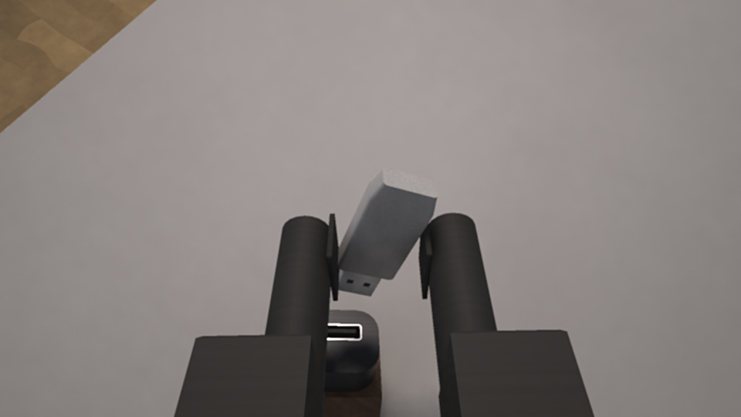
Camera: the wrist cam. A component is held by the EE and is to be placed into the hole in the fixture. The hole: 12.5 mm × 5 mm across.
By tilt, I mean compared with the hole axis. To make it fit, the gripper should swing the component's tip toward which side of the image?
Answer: Right

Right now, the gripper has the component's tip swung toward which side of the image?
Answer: Left

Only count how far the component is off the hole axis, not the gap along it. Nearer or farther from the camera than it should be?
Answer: farther

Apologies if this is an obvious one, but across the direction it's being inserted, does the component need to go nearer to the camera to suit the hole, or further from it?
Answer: nearer

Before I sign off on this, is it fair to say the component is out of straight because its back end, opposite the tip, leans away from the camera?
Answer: Yes

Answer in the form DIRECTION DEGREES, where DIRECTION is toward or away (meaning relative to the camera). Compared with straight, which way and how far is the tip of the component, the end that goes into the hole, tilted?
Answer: toward 1.8

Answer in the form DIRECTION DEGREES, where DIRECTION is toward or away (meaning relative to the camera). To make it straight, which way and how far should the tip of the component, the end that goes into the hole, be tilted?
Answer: away 1.8

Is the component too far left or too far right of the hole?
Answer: right

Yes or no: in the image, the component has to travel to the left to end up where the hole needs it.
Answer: Yes
